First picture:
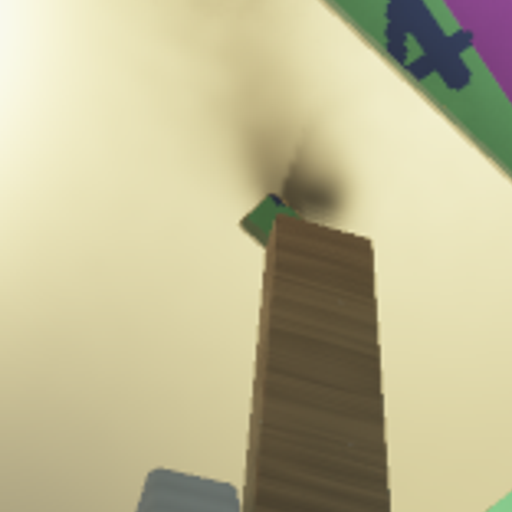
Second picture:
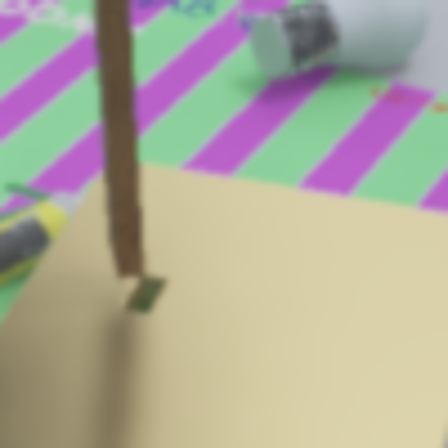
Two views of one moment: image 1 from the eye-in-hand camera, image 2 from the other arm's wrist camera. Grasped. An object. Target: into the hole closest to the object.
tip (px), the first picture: [318, 245]
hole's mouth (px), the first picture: [290, 240]
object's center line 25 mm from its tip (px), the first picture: [317, 328]
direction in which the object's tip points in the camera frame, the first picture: [0.12, -0.46, 0.88]
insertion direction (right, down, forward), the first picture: [0.02, -0.54, 0.84]
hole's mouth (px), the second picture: [144, 293]
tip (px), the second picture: [126, 259]
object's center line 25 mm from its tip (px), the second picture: [120, 150]
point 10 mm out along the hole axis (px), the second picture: [144, 248]
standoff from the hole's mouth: 6.8 mm
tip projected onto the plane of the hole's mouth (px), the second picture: [126, 289]
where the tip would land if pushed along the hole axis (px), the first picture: [313, 220]

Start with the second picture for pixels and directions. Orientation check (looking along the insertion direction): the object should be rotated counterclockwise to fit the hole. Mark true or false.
False

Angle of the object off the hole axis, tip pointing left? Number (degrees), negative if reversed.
-2.4

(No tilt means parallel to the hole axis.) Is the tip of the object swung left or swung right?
It's swung right.

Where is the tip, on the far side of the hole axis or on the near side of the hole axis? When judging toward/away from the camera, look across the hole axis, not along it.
far side

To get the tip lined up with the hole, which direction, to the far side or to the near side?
near side

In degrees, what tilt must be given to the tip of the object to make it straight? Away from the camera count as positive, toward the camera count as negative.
-7.3°

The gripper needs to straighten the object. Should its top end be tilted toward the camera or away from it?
away

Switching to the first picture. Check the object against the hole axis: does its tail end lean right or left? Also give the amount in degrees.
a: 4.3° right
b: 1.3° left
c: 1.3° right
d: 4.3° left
d

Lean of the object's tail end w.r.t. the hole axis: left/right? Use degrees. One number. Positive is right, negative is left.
-4.3
